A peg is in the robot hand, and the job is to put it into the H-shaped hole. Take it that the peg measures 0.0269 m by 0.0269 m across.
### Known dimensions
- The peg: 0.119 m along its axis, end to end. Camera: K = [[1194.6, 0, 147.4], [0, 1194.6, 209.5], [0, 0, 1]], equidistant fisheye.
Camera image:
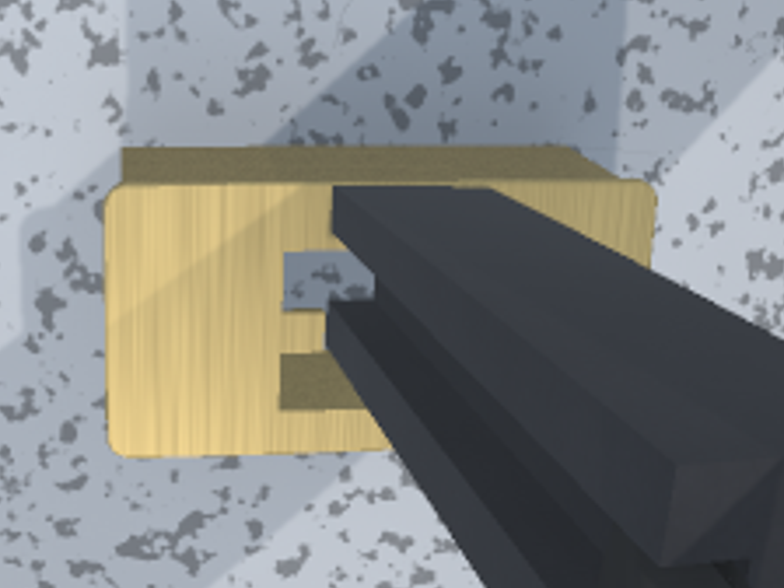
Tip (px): [407, 265]
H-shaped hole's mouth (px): [365, 331]
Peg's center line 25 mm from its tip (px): [451, 304]
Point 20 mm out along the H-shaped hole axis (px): [390, 374]
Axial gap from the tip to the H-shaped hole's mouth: 0.0128 m
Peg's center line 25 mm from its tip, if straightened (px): [448, 317]
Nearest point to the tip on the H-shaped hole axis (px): [380, 358]
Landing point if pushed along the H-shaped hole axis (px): [390, 243]
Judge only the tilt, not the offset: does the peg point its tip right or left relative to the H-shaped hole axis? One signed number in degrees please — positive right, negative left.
-1
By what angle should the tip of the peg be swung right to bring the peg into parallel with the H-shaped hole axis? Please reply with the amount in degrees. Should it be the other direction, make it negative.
1
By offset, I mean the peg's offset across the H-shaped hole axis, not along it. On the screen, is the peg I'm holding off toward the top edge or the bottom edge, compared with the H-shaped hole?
top
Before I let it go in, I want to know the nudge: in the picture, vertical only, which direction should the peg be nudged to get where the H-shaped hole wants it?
Down
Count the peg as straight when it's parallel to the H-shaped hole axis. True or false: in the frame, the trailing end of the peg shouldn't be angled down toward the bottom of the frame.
False
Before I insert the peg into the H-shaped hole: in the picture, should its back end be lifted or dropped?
Dropped
